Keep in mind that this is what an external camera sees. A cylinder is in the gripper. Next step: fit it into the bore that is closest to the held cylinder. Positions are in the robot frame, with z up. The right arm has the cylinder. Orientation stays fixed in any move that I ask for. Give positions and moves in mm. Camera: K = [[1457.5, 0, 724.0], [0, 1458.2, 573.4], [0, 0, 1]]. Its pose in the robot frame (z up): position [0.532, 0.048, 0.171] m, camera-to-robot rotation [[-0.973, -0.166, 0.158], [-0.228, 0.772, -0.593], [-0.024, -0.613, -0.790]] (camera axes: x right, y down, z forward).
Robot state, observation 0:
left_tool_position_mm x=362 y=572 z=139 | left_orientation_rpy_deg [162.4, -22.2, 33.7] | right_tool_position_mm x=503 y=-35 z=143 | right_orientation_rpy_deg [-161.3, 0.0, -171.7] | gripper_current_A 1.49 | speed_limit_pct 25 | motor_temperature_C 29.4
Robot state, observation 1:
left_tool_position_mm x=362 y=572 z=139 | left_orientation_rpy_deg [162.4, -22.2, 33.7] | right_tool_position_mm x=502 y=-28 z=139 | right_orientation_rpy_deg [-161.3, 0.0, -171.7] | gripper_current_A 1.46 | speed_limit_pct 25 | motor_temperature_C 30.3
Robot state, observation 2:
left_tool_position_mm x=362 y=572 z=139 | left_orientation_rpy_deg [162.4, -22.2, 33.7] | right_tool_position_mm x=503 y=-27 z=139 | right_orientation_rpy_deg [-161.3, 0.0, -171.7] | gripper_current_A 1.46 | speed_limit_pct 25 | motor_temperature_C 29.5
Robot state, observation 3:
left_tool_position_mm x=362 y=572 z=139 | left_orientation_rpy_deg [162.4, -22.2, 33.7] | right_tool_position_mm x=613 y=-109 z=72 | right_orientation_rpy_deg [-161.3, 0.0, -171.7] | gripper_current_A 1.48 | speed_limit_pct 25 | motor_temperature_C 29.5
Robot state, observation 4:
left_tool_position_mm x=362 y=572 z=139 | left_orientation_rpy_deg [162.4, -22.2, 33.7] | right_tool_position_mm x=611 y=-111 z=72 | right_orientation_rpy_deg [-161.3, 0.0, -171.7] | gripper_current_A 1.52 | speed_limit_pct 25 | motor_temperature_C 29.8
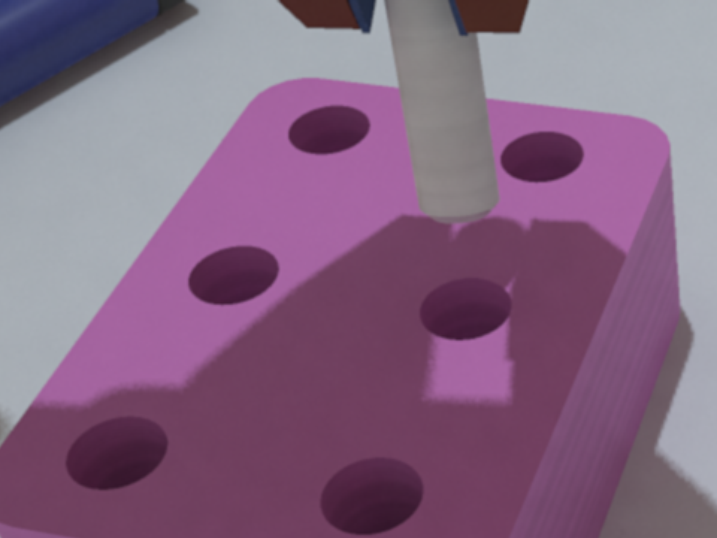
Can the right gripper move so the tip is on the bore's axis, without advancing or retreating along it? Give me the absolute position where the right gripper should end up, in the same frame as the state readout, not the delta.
x=609 y=-102 z=72
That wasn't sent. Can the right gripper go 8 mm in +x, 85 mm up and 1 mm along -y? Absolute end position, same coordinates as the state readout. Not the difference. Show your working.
Now at x=611 y=-111 z=72
Move by x=8 y=-1 z=85
x: 611 + 8 = 619
y: -111 - 1 = -112
z: 72 + 85 = 157
Final answer: x=619 y=-112 z=157
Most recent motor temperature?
29.8 C
